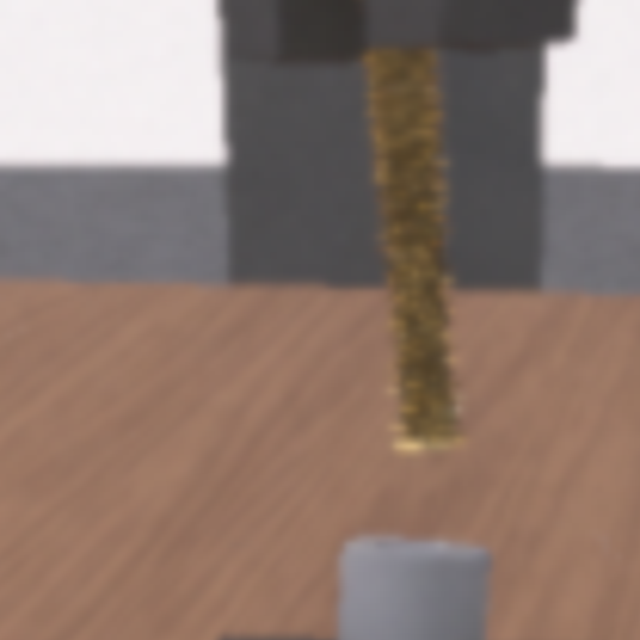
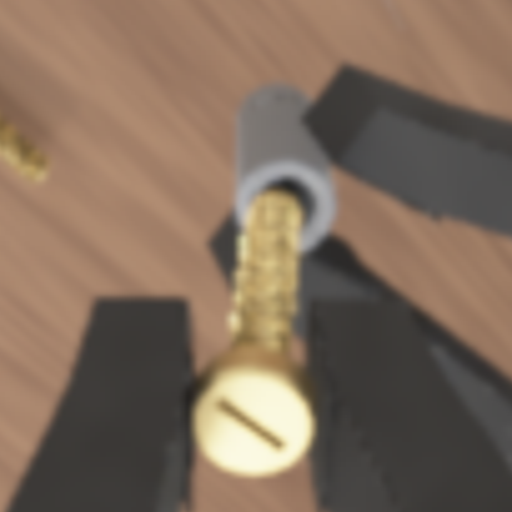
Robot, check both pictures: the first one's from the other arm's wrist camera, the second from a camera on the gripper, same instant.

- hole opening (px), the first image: [417, 545]
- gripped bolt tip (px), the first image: [430, 447]
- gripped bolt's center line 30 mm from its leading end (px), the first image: [401, 59]
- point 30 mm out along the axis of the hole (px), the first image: [444, 155]
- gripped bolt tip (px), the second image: [274, 213]
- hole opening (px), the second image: [286, 207]
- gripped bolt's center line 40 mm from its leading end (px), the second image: [253, 405]
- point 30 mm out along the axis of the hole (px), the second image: [296, 303]
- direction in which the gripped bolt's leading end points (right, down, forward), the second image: [0.16, -0.48, 0.86]
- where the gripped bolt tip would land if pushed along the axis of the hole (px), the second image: [272, 192]
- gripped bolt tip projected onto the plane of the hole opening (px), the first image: [423, 543]
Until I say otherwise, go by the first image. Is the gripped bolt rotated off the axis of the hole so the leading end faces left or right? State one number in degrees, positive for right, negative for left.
8
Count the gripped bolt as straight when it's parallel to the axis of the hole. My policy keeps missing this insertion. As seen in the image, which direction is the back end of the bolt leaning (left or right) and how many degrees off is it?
Left, 8 degrees
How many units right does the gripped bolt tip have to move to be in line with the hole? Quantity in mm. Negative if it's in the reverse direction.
-0.4
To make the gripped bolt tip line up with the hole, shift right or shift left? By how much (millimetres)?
left, 0.4 mm
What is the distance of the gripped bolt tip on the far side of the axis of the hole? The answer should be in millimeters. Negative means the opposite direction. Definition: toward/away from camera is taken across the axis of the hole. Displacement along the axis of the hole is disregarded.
2.4
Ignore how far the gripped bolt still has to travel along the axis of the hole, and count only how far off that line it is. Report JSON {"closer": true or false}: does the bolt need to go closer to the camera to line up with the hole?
{"closer": true}
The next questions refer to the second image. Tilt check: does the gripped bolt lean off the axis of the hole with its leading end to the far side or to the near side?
near side
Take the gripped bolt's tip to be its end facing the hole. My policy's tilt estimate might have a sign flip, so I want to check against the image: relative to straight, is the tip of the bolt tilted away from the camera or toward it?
The tip is tilted toward the camera.
